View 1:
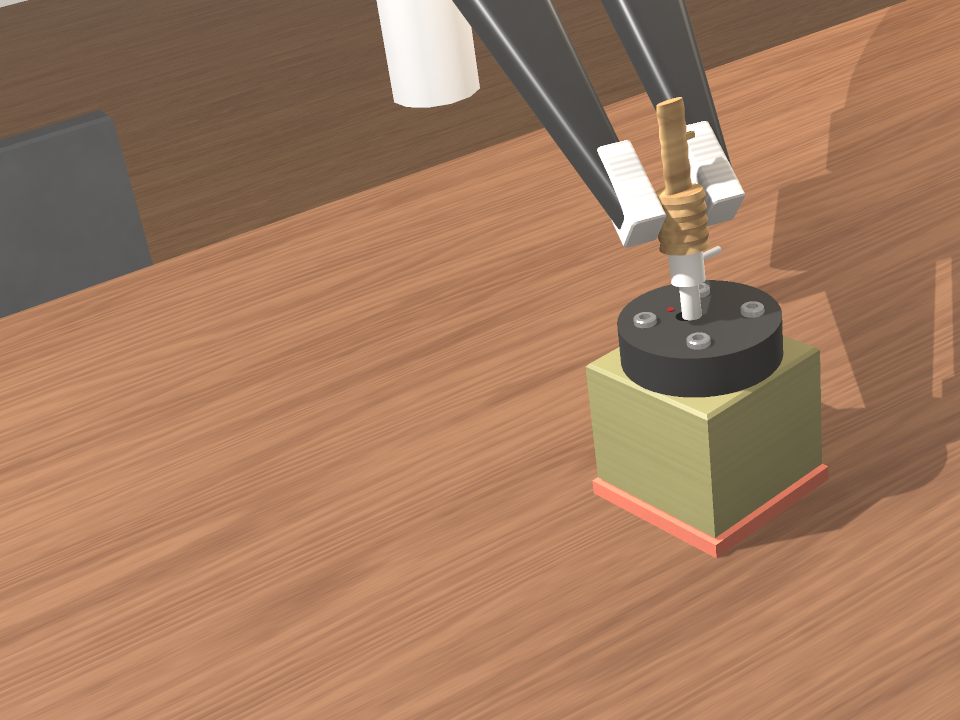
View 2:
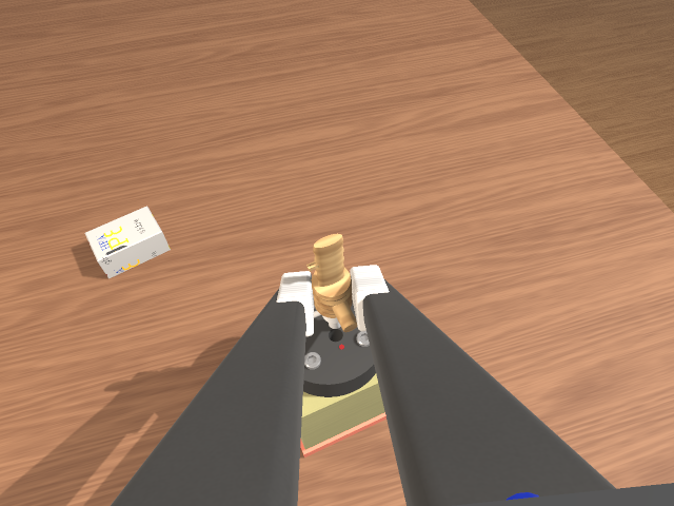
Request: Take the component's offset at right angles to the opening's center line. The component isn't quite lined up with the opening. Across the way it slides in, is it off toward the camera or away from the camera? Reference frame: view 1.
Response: toward

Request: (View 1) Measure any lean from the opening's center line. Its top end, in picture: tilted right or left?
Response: left

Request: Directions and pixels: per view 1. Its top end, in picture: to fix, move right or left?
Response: right

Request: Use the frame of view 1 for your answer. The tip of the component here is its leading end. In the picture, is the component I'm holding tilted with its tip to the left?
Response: No

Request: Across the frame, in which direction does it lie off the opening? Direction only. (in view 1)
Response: right

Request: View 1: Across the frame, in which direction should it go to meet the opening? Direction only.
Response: left

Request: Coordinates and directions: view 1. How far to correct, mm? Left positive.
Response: 1.7 mm

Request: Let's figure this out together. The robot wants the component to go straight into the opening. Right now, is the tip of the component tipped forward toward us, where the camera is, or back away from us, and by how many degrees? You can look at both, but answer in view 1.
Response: Forward toward us, 7 degrees.
